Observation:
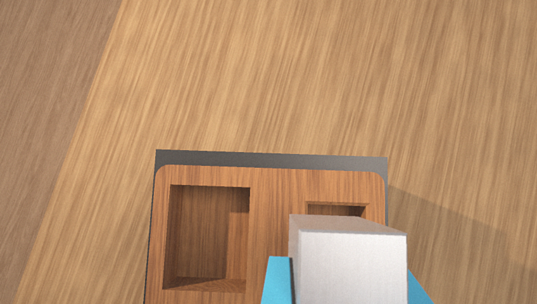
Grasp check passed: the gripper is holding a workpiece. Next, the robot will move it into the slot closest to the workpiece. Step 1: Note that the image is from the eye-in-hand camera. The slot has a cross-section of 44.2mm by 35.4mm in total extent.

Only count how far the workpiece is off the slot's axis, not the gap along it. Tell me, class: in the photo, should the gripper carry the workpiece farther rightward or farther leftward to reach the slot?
It should carry it farther rightward.

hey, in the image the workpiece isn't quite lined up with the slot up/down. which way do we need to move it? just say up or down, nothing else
up

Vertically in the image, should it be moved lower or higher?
Higher
